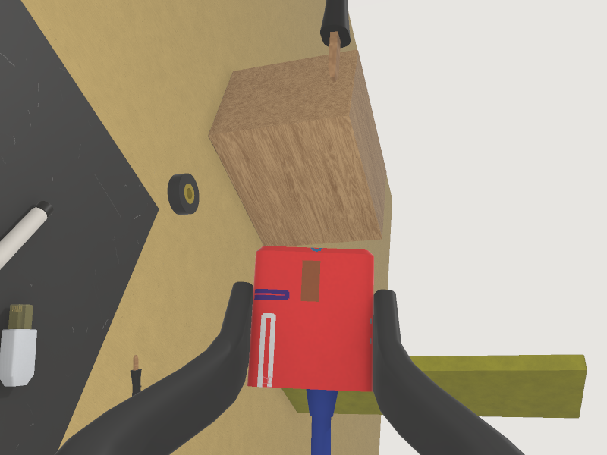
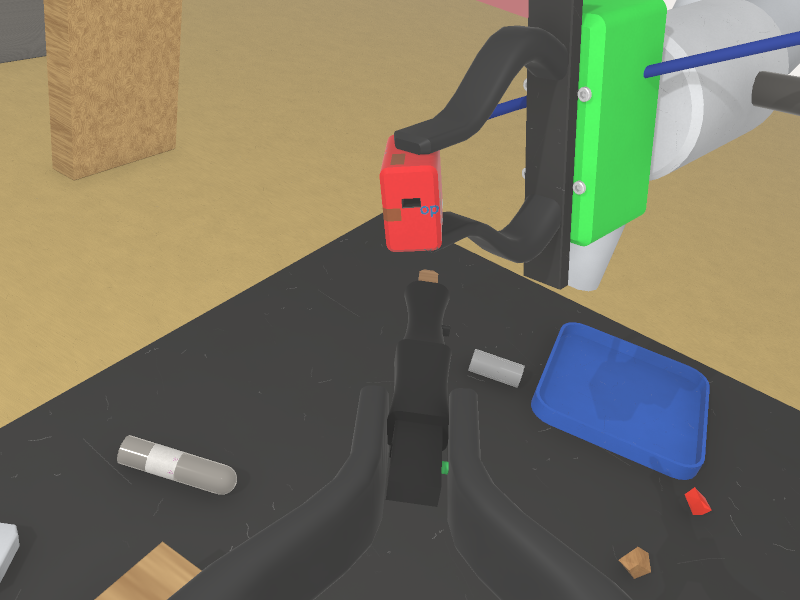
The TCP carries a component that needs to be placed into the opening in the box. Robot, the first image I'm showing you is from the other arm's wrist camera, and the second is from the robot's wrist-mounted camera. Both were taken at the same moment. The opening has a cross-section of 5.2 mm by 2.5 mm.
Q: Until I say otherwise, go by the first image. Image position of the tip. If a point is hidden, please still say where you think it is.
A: (333, 79)
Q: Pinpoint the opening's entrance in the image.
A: (326, 253)
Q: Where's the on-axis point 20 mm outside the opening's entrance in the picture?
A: (329, 175)
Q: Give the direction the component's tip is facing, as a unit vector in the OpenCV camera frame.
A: [-0.06, 0.97, -0.24]
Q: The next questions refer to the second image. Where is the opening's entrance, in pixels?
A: (411, 203)
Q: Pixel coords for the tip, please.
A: (428, 271)
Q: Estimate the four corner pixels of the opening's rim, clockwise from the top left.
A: (402, 199), (419, 198), (420, 206), (402, 207)
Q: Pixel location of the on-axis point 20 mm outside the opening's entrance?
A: (407, 232)
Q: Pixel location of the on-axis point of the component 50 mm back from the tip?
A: (420, 395)
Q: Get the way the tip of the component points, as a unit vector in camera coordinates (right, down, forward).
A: [0.07, -0.49, 0.87]
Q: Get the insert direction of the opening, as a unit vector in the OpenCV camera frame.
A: [0.06, -0.51, 0.86]
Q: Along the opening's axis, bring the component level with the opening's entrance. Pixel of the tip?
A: (432, 201)
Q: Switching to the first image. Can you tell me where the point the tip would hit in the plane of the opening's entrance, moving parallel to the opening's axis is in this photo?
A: (327, 248)
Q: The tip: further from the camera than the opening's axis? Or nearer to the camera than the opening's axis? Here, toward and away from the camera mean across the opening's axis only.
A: nearer
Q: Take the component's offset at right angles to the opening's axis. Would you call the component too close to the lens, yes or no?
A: Yes
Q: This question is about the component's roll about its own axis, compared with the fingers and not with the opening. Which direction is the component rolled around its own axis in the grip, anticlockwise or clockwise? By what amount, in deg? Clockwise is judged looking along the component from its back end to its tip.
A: clockwise, 7.4 degrees
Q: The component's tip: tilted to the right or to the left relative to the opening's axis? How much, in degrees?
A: left, 1.3 degrees
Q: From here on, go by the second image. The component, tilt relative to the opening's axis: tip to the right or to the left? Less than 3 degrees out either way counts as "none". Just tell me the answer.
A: none
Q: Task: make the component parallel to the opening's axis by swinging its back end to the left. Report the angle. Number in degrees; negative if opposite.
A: -0.4
